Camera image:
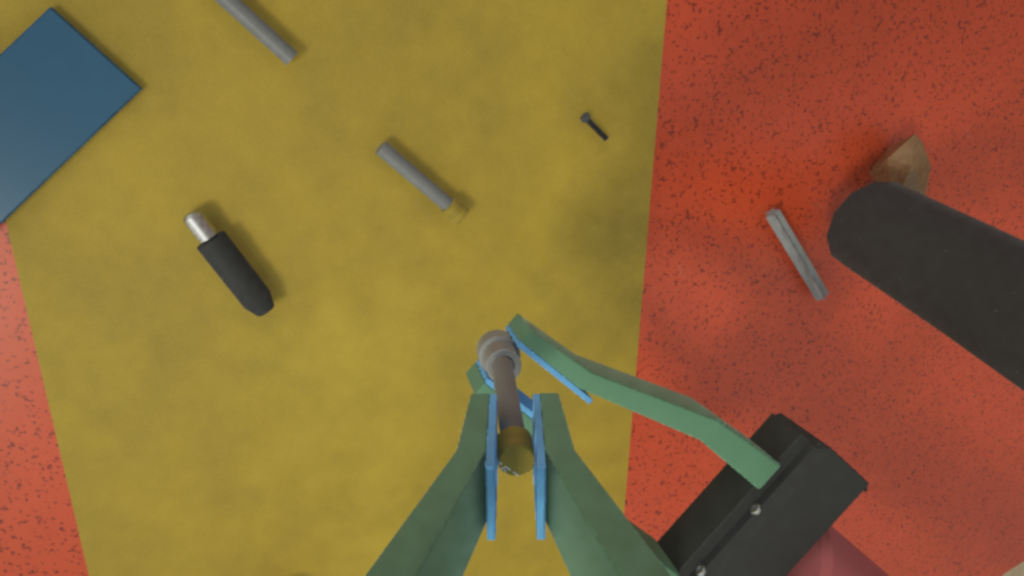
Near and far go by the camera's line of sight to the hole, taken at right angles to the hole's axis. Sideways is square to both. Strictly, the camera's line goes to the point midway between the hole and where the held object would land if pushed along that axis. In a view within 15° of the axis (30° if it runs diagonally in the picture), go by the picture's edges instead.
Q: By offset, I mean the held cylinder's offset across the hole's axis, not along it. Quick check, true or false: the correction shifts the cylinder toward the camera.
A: False
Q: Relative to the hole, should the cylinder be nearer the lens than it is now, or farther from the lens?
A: Farther
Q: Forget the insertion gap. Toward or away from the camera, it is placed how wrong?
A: Too much toward the camera
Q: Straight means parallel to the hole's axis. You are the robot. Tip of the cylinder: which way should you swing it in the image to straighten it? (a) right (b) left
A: b
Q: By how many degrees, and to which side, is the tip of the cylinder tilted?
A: 7° to the right
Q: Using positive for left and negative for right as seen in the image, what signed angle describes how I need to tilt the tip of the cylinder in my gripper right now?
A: 7°
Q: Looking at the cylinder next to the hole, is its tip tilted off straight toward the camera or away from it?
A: Its tip is tilted off toward the camera.
